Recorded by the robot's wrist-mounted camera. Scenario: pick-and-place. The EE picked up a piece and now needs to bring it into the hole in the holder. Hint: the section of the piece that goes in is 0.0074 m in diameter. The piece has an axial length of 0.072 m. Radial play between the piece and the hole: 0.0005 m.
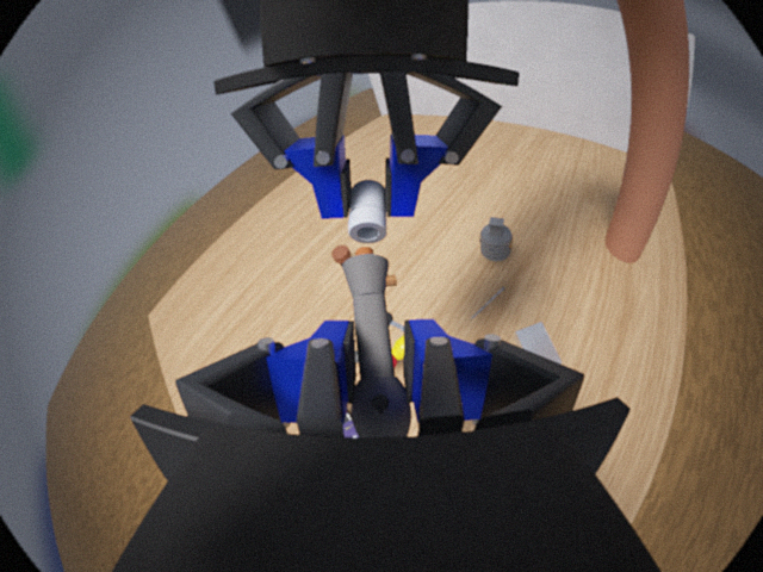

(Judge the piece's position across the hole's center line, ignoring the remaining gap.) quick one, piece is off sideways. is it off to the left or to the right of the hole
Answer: to the left
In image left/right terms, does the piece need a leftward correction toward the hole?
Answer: No
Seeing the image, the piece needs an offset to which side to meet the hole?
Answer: The right
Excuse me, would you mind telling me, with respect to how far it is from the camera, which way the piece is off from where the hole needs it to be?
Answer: Too far from the camera
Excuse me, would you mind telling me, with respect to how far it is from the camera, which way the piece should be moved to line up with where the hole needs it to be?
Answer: Nearer the camera
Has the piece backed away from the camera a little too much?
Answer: Yes
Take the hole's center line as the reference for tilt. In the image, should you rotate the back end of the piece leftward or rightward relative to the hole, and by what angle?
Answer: Leftward, 5.5°
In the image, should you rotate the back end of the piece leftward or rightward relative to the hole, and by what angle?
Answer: Leftward, 5.5°
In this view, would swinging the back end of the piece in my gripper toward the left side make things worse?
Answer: No
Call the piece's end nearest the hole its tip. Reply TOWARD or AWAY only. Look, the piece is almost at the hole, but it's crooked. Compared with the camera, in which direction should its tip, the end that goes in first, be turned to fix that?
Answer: AWAY
